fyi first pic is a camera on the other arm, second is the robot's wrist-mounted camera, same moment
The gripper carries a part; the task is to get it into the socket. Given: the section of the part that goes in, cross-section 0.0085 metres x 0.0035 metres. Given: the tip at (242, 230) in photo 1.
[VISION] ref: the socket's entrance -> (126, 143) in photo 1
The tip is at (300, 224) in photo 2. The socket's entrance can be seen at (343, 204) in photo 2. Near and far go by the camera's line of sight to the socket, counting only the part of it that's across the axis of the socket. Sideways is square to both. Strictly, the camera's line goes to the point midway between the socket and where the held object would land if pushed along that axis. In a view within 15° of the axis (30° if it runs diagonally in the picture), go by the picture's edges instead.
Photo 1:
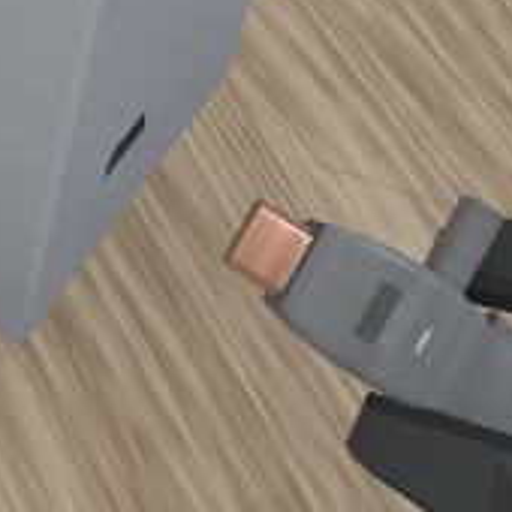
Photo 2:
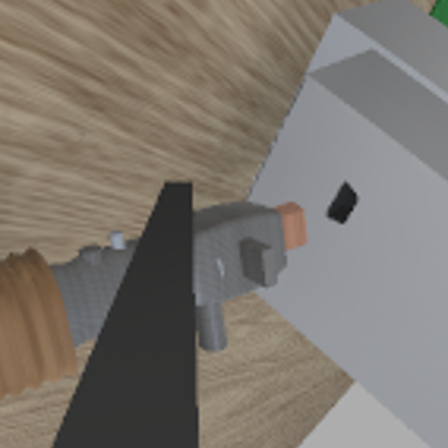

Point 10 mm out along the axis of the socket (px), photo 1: (203, 188)
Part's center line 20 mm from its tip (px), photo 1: (399, 329)
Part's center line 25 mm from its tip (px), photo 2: (180, 266)
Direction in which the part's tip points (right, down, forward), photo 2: [0.86, -0.30, 0.41]
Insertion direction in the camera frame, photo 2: [0.62, -0.39, 0.68]
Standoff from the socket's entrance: 15.9 mm
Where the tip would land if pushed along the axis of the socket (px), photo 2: (343, 196)
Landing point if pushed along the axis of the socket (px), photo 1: (117, 157)
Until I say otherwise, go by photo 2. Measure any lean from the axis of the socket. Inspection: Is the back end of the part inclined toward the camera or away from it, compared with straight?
The back end is inclined 17° away from the camera.
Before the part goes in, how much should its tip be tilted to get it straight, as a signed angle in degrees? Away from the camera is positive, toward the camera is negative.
+17°
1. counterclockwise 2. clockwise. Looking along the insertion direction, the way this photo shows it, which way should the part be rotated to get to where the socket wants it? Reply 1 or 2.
2
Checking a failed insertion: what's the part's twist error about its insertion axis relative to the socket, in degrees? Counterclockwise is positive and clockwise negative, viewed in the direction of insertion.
36°
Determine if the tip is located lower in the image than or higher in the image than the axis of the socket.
Higher
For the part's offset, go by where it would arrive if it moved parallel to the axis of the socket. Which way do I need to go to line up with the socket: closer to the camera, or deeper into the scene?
Deeper into the scene.
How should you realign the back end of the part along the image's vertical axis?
Tilt it down
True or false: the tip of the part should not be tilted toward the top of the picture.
False
